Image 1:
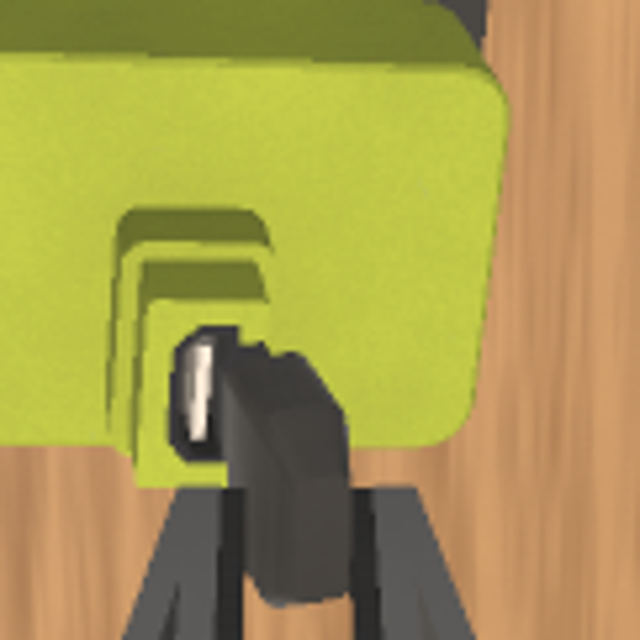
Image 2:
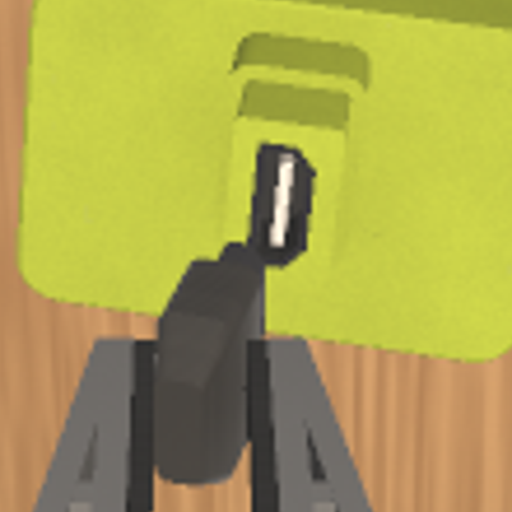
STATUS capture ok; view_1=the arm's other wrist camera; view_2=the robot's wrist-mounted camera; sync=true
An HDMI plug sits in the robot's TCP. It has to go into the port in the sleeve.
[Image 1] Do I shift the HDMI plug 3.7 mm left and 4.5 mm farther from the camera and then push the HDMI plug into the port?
No. Swing the HDMI plug's rear end 9° left, pivoting on its leading end. Turn it 5° clockwise, as seen from its rear end. Then make that move, and push it straight in.
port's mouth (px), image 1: (202, 396)
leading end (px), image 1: (241, 406)
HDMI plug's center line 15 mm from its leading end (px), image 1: (285, 478)
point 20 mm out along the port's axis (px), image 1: (223, 496)
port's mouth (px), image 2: (281, 207)
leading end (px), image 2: (246, 295)
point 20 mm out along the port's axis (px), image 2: (264, 298)
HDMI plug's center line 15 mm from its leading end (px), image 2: (209, 370)
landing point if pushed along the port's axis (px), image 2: (257, 243)
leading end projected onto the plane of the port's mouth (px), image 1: (228, 351)
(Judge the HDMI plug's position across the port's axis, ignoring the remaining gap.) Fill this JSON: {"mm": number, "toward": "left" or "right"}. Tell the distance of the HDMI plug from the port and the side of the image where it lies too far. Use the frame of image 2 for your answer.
{"mm": 2.0, "toward": "left"}
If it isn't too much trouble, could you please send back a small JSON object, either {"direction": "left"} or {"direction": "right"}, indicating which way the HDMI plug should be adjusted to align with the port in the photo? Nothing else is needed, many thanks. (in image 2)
{"direction": "right"}
